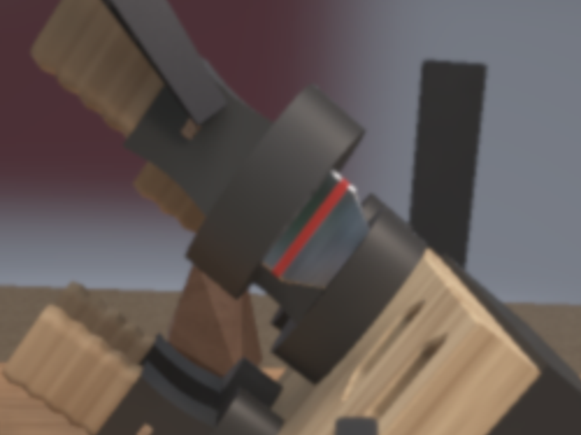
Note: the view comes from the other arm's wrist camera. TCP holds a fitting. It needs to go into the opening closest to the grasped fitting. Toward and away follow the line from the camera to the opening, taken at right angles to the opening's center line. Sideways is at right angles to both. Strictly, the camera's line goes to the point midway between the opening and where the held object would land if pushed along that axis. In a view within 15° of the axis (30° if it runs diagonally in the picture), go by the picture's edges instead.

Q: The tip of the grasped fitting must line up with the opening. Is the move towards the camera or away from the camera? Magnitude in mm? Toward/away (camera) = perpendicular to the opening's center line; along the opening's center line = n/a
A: Unclear from this view: probably between 9 mm towards and 4 mm away. I'd look again from closer, or from another side.
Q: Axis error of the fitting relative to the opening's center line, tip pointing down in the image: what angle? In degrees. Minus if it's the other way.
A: 1
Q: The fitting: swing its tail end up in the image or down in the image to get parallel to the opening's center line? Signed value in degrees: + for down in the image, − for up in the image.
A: 1
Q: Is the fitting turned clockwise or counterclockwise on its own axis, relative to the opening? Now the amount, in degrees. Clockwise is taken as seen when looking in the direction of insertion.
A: 0 deg
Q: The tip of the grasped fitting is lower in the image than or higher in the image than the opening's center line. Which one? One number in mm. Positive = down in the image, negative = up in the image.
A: -13
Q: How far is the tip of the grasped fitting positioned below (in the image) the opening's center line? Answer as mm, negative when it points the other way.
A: -13
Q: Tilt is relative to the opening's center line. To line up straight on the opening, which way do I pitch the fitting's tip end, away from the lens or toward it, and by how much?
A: Away from the lens, 14°
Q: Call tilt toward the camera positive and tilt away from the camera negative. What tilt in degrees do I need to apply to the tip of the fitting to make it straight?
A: -14°
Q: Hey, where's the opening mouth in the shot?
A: (381, 347)
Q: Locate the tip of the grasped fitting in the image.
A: (348, 259)
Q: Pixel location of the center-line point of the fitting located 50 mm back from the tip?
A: (206, 138)
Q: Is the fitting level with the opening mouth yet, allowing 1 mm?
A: no
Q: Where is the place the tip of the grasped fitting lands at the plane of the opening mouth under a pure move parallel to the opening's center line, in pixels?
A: (411, 311)
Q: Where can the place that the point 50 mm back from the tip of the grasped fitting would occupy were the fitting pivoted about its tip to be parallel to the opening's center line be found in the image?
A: (199, 137)
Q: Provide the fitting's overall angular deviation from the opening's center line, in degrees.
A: 14 deg
